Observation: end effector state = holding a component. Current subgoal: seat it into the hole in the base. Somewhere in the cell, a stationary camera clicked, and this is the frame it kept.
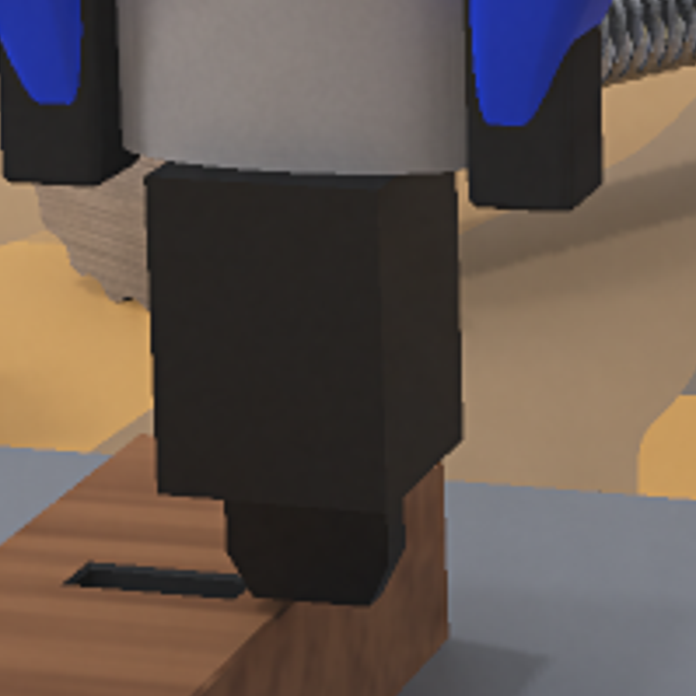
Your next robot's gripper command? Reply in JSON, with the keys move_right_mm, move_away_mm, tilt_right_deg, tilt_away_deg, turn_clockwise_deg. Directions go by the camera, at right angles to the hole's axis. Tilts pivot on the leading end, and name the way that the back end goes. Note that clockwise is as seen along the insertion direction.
{"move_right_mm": -13.8, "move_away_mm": 8.1, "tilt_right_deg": 0, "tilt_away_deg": 0, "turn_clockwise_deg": 0}

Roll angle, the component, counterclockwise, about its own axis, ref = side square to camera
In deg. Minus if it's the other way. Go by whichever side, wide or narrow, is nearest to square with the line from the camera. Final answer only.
-21

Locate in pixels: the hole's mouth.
(160, 580)

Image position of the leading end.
(317, 596)

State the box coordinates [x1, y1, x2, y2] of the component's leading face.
[253, 584, 381, 607]

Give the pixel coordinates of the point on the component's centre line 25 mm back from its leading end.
(308, 324)

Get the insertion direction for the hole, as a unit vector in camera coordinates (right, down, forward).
[0.02, 0.97, 0.22]

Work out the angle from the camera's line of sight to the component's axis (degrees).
70

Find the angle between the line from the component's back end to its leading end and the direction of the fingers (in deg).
1

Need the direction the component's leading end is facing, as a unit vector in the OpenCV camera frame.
[0.02, 0.98, 0.22]

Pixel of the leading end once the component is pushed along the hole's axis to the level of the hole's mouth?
(317, 603)
